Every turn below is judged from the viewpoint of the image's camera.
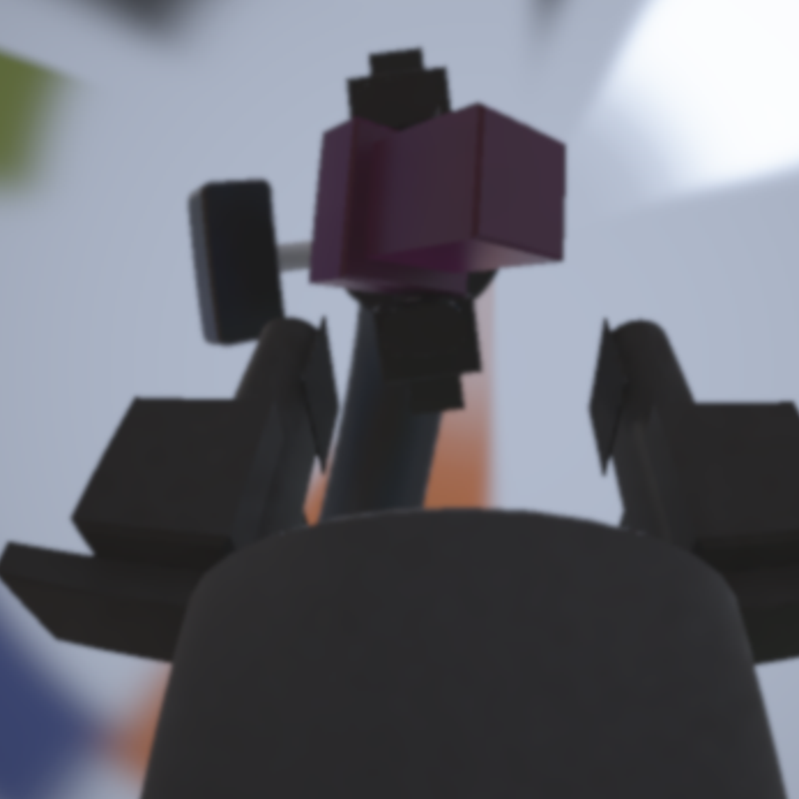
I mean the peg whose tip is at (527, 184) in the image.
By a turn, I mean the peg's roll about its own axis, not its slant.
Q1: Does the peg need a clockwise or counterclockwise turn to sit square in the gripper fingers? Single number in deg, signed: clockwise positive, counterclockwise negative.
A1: -13.4
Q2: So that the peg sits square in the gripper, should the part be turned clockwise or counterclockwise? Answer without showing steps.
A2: counterclockwise
